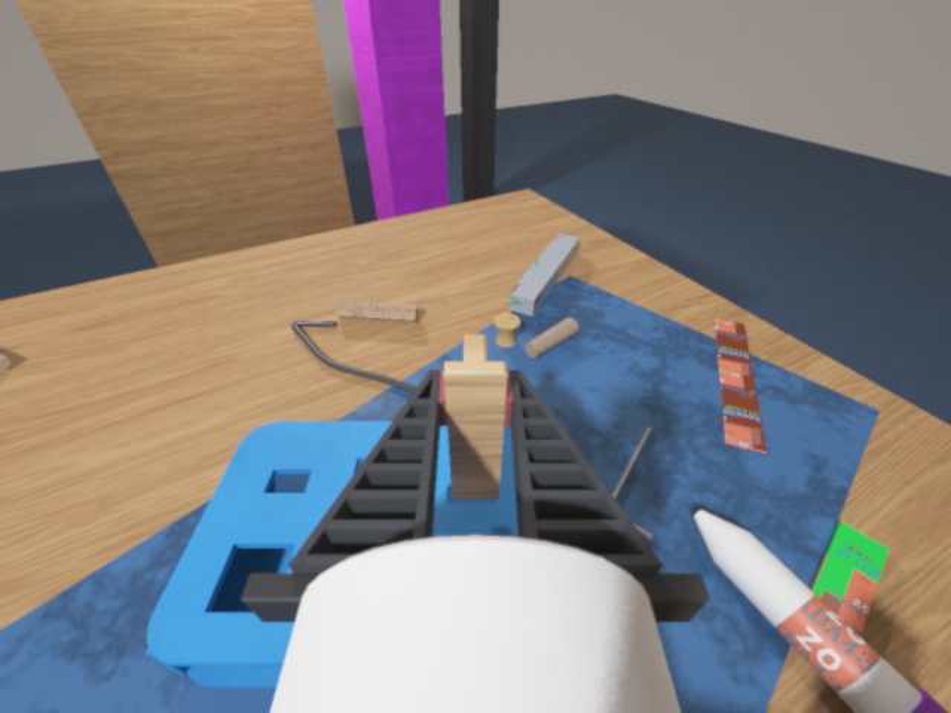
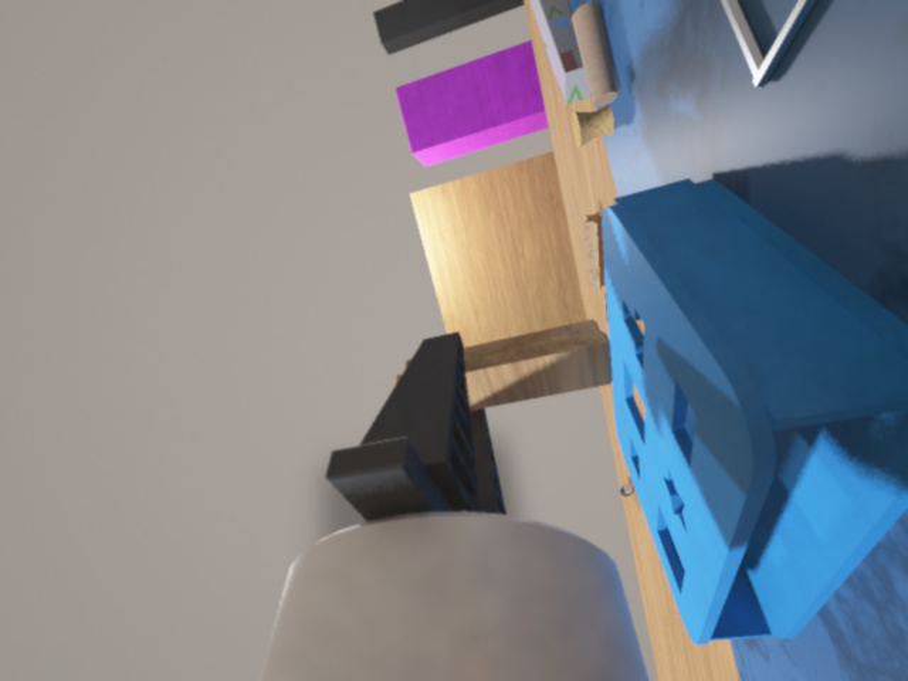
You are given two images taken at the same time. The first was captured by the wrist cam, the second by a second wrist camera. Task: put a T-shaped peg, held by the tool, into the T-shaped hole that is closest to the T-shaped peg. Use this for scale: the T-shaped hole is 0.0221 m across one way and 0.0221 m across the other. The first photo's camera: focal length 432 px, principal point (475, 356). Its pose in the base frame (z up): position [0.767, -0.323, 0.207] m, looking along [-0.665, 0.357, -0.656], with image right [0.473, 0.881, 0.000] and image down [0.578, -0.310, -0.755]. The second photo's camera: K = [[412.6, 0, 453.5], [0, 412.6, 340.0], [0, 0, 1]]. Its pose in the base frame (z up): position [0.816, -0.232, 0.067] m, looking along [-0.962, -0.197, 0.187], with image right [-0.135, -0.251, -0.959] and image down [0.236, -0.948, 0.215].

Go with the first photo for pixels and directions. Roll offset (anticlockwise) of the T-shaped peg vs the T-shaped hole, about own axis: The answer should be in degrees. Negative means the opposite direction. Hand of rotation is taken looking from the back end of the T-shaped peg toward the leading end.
0.0
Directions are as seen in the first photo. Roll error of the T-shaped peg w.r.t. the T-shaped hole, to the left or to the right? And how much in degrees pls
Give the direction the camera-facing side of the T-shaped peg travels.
0.0°
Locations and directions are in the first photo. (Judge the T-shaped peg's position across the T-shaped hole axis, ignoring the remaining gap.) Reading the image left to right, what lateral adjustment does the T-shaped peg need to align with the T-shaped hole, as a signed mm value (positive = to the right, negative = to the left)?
-2 mm
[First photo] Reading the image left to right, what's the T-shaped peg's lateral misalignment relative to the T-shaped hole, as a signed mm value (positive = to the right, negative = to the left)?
+2 mm
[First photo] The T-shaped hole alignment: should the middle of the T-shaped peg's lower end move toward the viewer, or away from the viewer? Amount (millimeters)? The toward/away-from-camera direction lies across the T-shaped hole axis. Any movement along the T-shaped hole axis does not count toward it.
Away, 7 mm
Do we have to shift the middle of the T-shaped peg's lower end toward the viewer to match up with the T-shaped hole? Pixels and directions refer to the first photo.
No
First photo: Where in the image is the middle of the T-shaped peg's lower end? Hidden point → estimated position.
(475, 479)
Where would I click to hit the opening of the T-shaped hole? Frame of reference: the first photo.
(471, 480)
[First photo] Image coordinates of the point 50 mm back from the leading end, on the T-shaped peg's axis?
(475, 400)
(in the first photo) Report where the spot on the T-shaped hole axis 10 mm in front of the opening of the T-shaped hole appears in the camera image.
(471, 468)
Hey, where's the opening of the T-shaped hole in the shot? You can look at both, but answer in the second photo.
(632, 327)
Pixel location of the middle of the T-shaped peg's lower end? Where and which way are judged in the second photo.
(604, 344)
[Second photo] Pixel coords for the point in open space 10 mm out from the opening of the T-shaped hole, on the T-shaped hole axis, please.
(603, 334)
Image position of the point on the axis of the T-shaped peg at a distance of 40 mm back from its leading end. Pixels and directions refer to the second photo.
(490, 367)
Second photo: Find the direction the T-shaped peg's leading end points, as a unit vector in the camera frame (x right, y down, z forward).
[0.96, -0.21, -0.19]
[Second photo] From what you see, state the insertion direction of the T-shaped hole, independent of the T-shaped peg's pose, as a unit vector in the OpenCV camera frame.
[0.96, -0.21, -0.19]
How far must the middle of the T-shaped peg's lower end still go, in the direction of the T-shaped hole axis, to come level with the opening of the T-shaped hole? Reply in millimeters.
12 mm
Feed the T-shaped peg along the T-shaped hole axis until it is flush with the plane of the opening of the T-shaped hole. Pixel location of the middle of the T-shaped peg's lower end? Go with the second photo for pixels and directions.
(639, 336)
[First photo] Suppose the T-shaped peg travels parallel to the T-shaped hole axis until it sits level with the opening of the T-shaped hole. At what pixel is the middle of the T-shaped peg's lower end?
(475, 494)
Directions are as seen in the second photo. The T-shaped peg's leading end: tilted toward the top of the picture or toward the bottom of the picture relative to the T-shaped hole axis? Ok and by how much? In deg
0.0°
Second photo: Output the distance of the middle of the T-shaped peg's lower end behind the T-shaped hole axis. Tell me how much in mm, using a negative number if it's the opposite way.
-6
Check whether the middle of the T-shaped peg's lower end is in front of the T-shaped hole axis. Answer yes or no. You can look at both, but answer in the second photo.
Yes
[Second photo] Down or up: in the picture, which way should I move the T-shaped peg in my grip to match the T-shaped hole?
up
